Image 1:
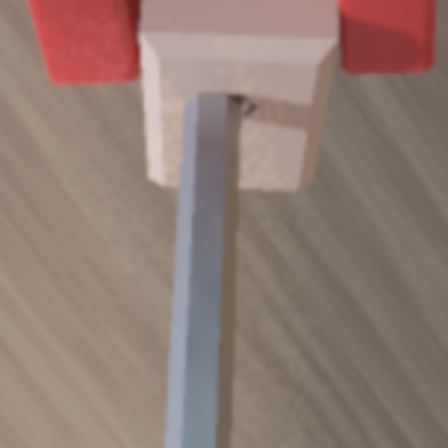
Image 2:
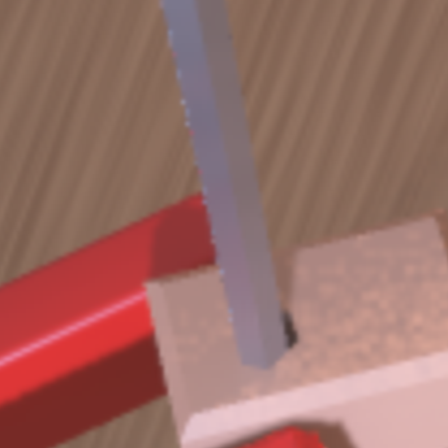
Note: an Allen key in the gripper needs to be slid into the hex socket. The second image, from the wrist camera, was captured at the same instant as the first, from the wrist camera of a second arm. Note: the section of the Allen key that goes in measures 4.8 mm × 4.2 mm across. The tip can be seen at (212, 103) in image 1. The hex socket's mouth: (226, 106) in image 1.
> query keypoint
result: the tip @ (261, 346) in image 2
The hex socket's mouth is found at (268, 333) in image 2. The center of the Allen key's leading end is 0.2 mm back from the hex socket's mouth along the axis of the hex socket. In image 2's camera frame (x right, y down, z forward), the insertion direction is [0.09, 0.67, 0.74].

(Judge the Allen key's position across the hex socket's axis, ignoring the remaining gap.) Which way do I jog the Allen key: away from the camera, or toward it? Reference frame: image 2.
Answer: away

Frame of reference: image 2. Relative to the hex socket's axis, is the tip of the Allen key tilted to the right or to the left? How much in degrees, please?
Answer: right, 1 degree
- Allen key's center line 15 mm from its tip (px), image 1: (205, 276)
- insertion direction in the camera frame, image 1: [0.01, -0.85, 0.52]
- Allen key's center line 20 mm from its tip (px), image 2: (238, 227)
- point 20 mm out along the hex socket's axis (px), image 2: (251, 212)
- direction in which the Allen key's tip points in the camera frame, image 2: [0.12, 0.67, 0.74]
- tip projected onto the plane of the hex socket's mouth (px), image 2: (262, 347)
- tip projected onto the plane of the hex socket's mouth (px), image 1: (212, 101)

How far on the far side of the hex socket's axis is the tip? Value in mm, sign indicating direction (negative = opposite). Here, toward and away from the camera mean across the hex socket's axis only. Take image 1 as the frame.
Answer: -0.9
